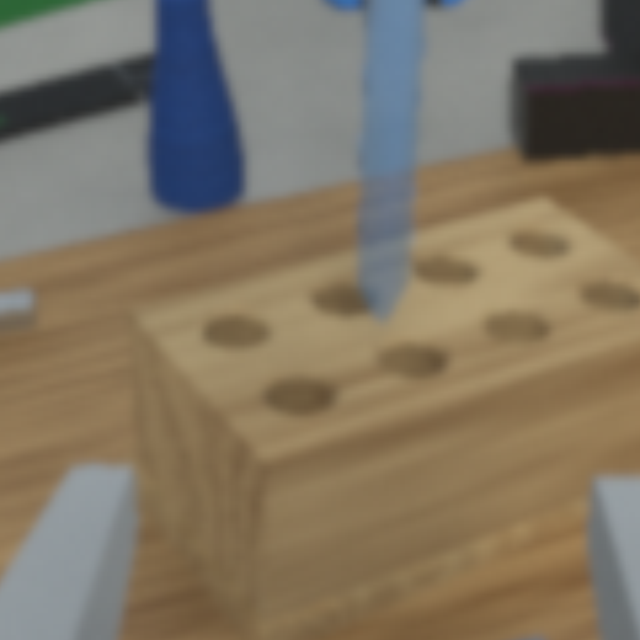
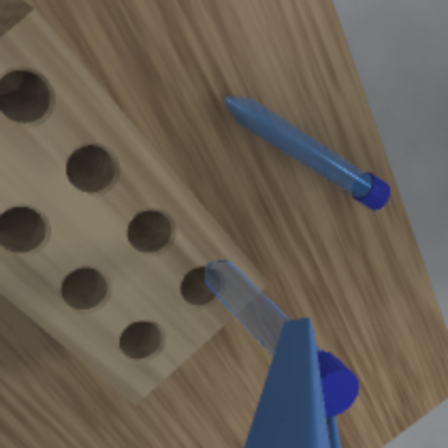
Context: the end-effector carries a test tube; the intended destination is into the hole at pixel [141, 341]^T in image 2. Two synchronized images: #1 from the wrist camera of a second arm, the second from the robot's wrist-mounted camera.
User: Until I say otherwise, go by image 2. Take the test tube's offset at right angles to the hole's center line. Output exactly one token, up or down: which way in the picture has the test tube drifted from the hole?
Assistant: up

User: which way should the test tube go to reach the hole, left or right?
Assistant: left

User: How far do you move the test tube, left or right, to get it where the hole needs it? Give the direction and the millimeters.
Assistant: 17.4 mm left
